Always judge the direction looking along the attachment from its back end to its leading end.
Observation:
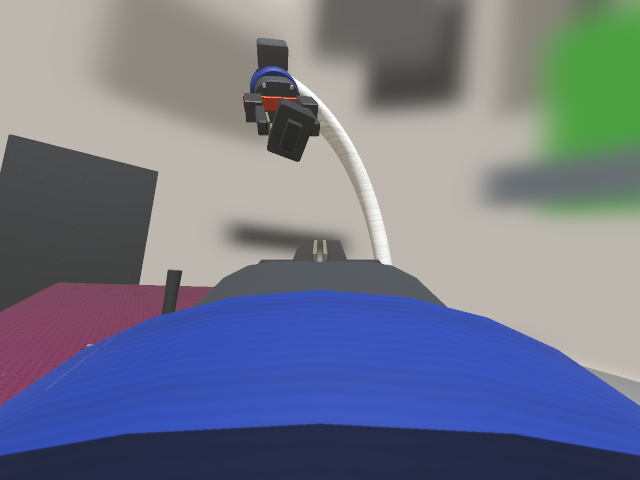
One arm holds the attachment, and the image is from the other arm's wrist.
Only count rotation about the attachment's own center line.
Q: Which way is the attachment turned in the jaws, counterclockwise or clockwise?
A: counterclockwise

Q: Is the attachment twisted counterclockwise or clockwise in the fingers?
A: counterclockwise
